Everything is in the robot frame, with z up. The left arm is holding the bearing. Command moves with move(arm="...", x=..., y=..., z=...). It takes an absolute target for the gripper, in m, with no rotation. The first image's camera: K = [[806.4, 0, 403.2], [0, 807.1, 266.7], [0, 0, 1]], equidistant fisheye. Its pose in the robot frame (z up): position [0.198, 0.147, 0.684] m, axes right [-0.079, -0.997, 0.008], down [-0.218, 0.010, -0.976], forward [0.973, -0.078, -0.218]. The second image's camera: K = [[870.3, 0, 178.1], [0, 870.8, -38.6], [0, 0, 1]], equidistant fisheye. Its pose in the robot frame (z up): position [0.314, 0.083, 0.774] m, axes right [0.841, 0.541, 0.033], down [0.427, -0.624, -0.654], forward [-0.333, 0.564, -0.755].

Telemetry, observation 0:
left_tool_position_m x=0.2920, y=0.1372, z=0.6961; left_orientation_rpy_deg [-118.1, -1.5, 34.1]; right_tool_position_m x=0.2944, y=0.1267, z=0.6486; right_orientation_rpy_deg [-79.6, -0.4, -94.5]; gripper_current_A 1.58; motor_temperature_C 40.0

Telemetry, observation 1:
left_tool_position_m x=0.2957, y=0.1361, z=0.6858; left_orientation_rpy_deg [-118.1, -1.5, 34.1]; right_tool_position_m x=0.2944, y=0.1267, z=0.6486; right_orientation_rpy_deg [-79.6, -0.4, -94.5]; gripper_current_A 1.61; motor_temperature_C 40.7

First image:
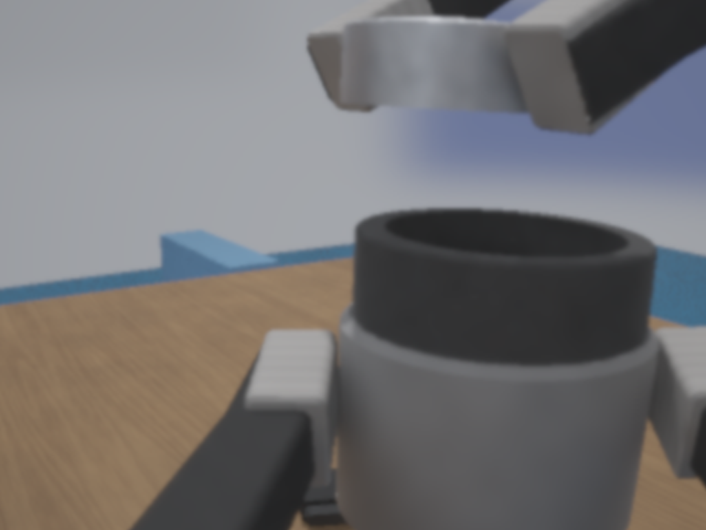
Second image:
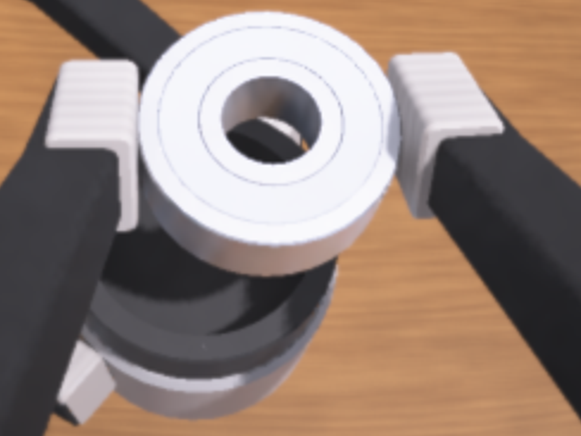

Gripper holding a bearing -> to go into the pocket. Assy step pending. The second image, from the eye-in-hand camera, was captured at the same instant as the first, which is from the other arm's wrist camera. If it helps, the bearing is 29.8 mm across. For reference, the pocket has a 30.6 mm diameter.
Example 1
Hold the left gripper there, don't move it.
move(arm="left", x=0.2957, y=0.1361, z=0.6858)
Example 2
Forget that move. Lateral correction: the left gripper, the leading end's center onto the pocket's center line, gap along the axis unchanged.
move(arm="left", x=0.2911, y=0.1300, z=0.6855)
